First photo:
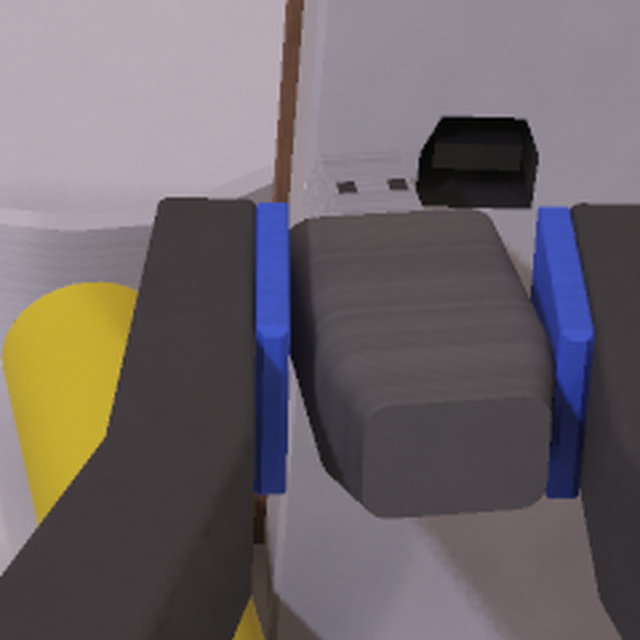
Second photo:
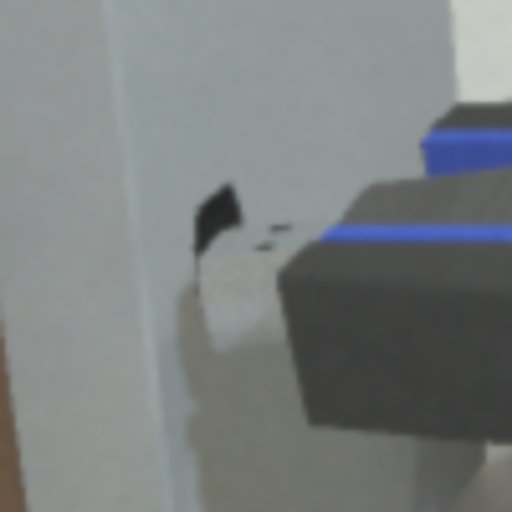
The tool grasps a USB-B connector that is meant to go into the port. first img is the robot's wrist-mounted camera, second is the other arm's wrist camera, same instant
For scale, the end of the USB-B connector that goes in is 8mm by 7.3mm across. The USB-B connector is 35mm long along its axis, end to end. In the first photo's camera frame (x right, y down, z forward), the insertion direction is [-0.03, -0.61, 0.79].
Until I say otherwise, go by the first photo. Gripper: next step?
Swing the USB-B connector's rear end 7° left and 8° away from the camera, pivoting on its tip. Twist it 2° clockwise, as seen from its rear end. Move the USB-B connector 9 mm right and 2 mm away from the camera. Then guide it straight in.
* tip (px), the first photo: (357, 198)
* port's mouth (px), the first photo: (478, 163)
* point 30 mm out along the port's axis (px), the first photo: (521, 430)
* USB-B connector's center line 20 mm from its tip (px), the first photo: (409, 333)
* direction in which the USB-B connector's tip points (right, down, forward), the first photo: [-0.13, -0.48, 0.87]
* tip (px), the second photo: (219, 286)
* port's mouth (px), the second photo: (218, 237)
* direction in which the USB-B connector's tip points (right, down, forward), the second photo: [-0.93, 0.16, 0.34]
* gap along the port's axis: 5 mm
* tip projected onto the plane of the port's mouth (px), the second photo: (165, 280)
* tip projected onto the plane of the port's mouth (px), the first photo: (353, 158)
